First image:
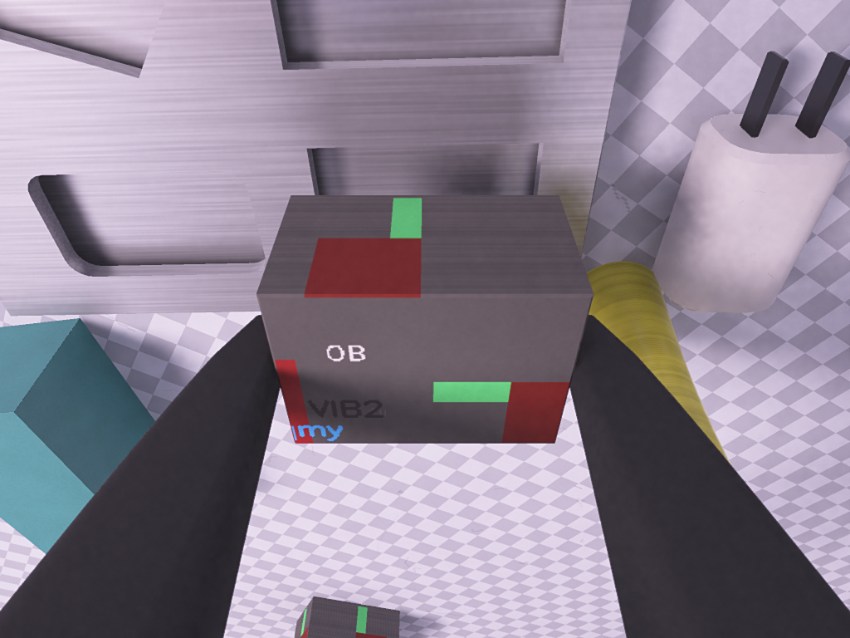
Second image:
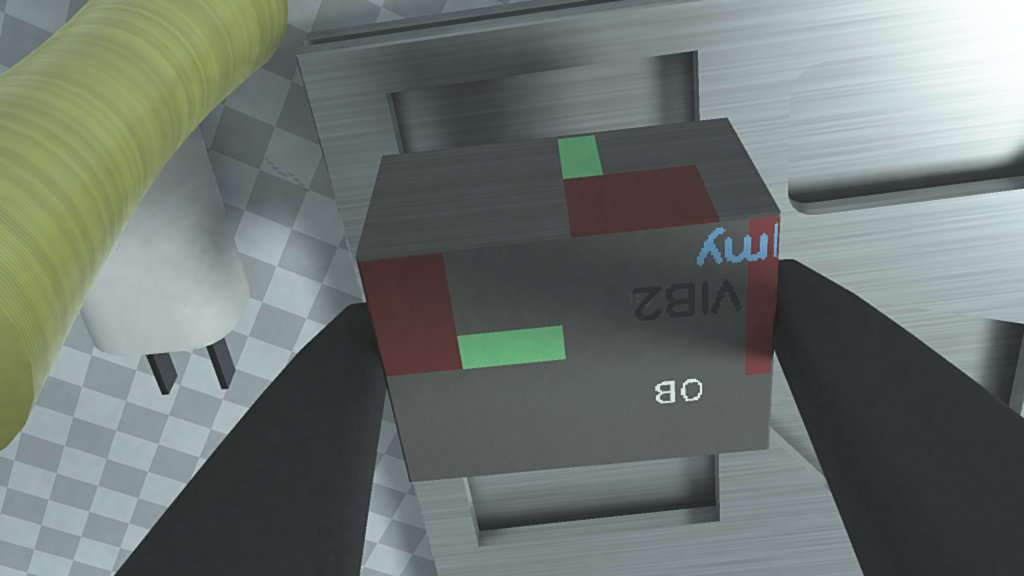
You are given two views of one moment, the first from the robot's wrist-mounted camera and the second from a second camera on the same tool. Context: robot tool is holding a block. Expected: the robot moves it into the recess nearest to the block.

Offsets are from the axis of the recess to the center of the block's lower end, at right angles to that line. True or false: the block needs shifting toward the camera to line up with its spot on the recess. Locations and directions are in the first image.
False
